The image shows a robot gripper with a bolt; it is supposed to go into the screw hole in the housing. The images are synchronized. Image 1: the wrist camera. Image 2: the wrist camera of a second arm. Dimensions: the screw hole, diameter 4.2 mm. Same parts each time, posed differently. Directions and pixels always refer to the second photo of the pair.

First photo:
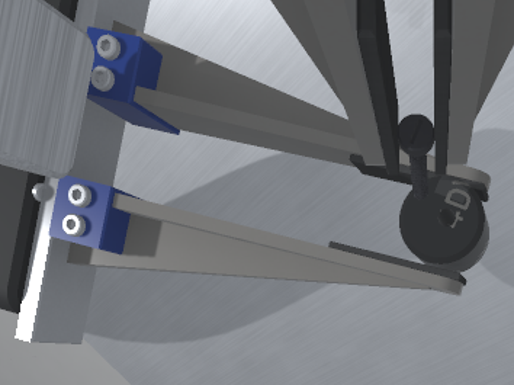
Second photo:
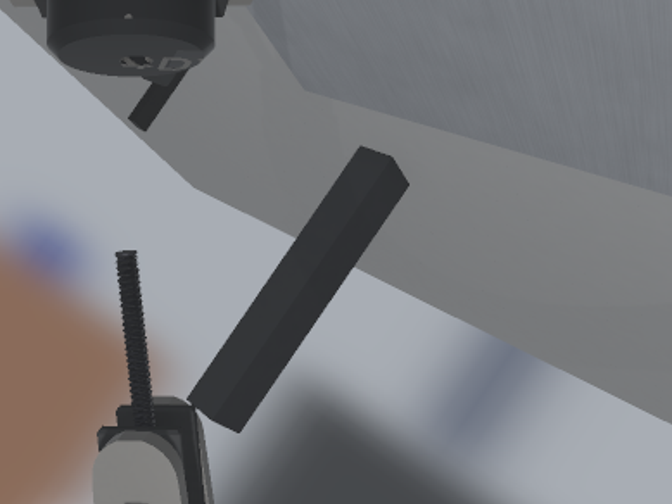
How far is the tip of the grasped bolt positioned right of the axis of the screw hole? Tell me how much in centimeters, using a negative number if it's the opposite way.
-0.13
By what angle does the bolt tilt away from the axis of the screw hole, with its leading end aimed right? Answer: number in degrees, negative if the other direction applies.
-6
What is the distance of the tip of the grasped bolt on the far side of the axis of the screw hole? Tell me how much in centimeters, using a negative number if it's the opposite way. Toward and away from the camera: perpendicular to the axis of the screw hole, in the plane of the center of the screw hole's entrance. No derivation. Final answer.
-0.15
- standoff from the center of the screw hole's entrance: 2.42 cm

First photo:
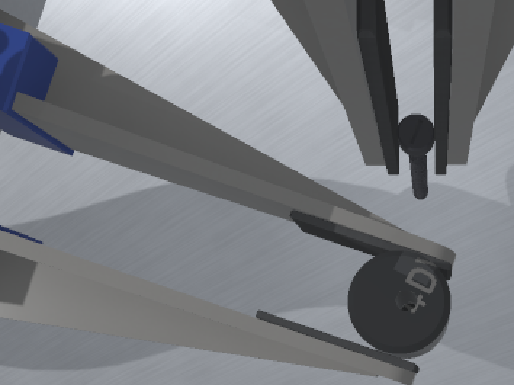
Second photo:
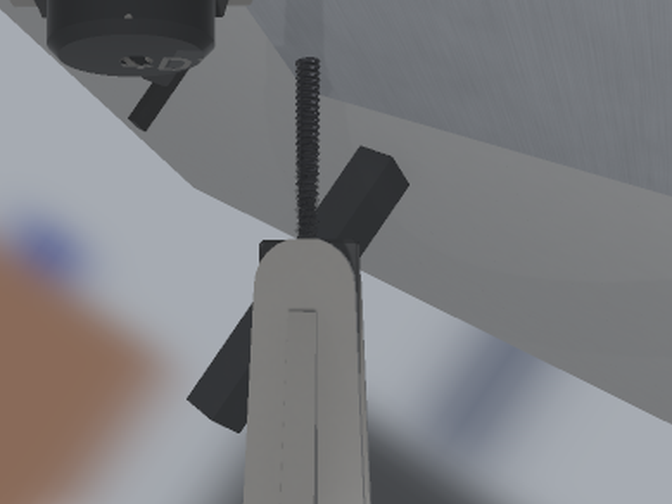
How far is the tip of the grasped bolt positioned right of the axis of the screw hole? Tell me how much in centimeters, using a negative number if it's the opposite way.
2.10
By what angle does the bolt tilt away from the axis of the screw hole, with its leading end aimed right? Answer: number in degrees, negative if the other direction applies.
0
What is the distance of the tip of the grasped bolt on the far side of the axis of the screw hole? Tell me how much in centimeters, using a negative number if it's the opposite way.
-0.21
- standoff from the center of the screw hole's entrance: 0.11 cm

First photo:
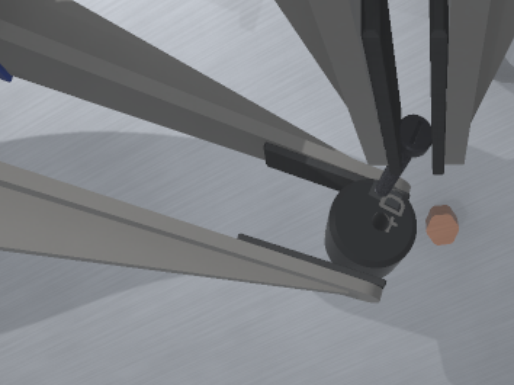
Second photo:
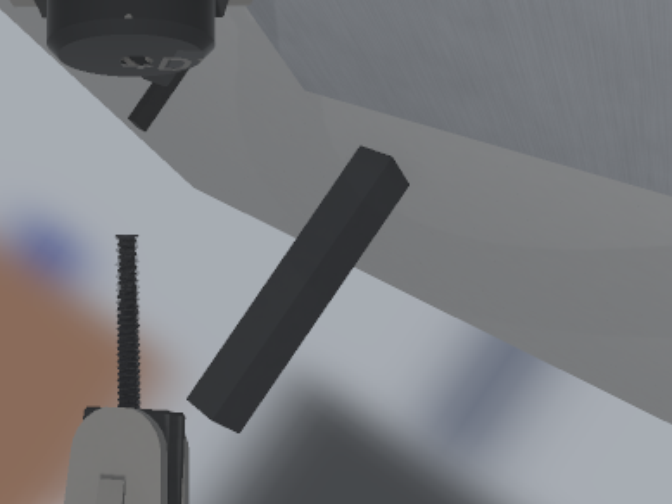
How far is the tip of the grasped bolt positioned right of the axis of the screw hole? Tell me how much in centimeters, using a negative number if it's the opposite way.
-0.12
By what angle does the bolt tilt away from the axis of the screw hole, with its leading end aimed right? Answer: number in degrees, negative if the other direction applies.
-1
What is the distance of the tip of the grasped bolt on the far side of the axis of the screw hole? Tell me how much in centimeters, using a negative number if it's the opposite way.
-0.30
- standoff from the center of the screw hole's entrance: 2.21 cm

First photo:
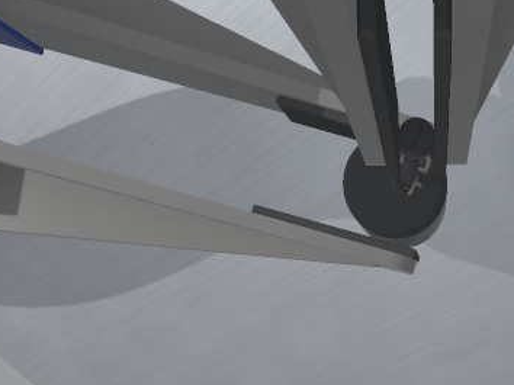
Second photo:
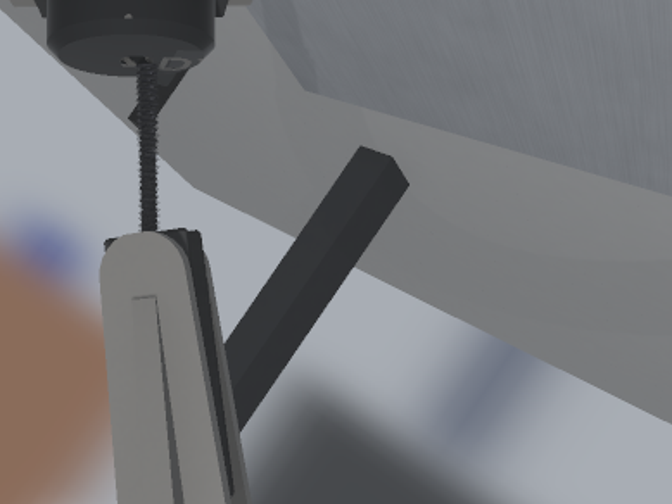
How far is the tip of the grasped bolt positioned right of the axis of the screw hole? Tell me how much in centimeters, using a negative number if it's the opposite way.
0.13
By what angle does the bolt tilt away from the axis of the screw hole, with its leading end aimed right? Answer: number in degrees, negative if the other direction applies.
-1
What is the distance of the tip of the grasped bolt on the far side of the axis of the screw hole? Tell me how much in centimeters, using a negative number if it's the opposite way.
0.09
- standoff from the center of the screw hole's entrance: 0.03 cm

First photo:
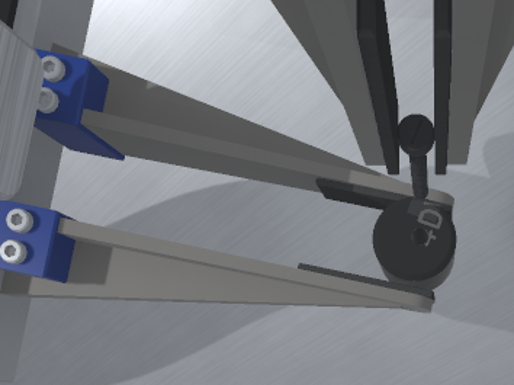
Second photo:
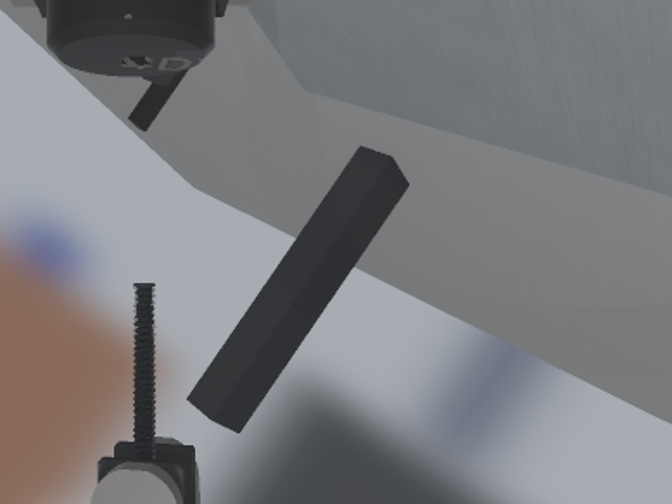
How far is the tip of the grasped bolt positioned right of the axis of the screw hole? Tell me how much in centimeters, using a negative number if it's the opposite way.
0.10
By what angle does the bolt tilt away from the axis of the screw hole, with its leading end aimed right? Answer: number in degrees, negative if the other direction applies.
0
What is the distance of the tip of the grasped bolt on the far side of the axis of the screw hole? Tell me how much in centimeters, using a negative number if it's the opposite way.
0.07
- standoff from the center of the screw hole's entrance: 2.82 cm

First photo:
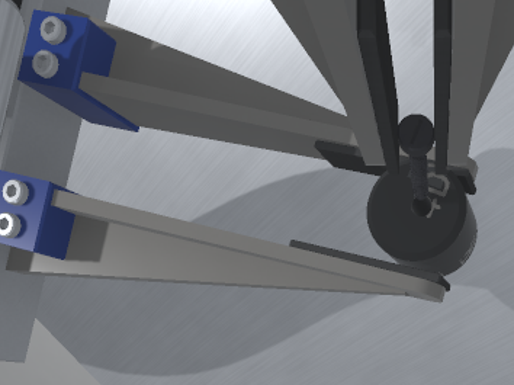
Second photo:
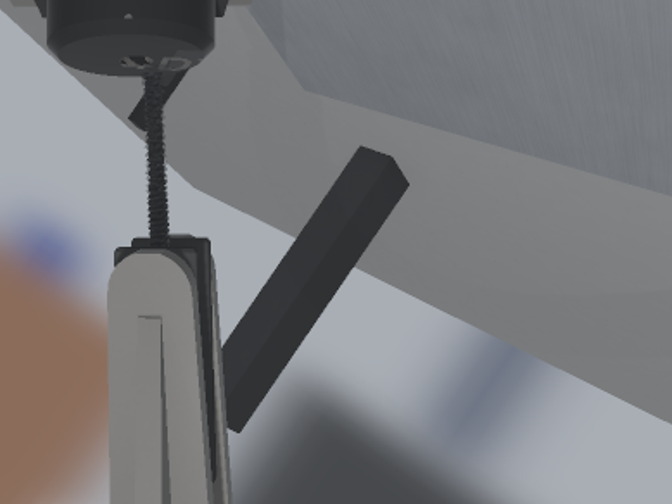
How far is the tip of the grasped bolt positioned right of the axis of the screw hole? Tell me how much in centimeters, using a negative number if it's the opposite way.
0.20
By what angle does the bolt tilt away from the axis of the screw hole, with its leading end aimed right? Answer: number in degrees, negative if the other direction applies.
-3
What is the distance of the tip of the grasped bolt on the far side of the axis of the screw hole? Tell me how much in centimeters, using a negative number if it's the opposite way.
-0.04
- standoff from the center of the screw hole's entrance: 0.16 cm
